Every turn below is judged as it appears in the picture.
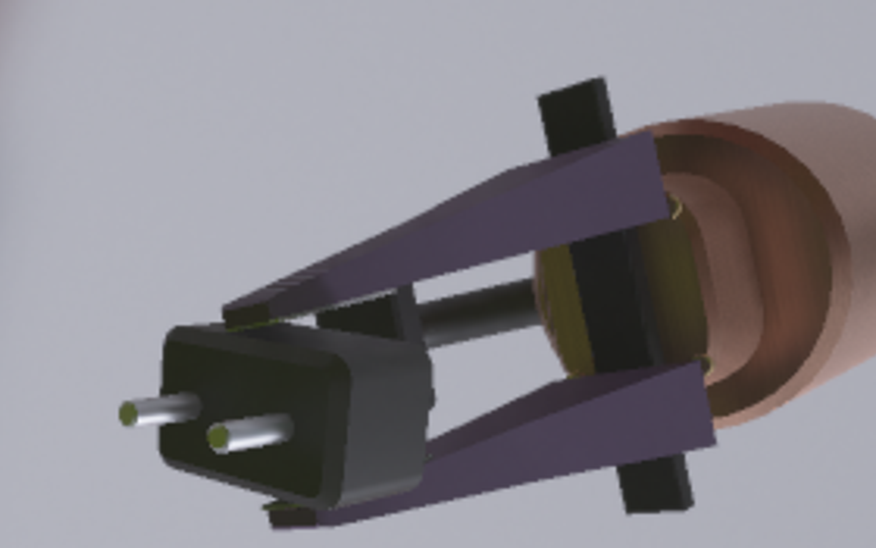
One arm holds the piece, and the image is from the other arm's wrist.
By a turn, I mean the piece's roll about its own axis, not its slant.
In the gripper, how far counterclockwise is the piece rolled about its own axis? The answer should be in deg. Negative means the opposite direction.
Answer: -17
